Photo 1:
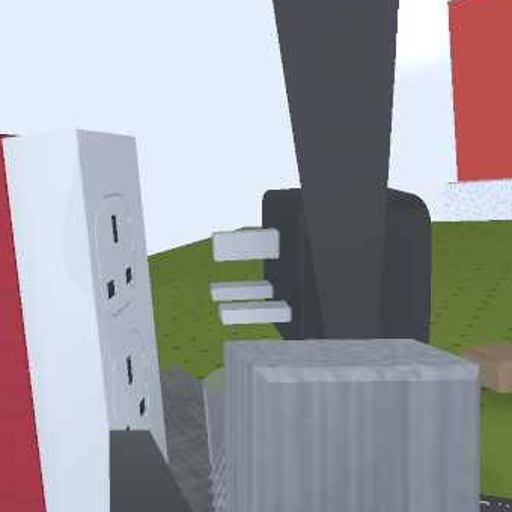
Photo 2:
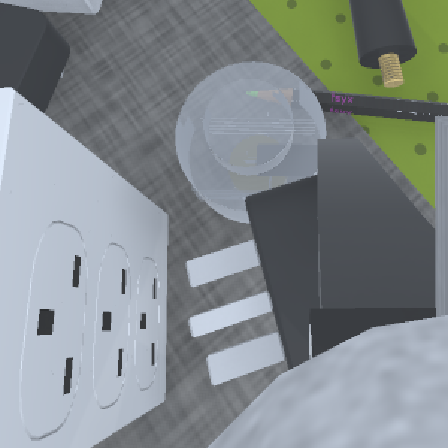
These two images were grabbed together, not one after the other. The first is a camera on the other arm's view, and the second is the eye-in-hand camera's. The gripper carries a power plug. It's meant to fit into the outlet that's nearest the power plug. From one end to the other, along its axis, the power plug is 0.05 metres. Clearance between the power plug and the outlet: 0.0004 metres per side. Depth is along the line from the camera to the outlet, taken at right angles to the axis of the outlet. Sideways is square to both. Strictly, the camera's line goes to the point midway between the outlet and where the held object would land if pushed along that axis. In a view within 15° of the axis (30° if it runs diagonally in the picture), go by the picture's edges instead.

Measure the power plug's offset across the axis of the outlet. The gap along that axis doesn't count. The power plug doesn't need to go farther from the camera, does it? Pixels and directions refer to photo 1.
Yes, it does.

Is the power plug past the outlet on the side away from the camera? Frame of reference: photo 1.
No

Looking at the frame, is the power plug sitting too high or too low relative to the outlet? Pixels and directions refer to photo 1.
Too low

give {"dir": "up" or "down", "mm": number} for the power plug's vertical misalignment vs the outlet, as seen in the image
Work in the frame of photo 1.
{"dir": "down", "mm": 7}

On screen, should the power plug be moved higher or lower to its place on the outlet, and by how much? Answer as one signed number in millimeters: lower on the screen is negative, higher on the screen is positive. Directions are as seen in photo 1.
+7 mm

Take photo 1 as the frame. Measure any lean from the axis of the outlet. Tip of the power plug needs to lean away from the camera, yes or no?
Yes
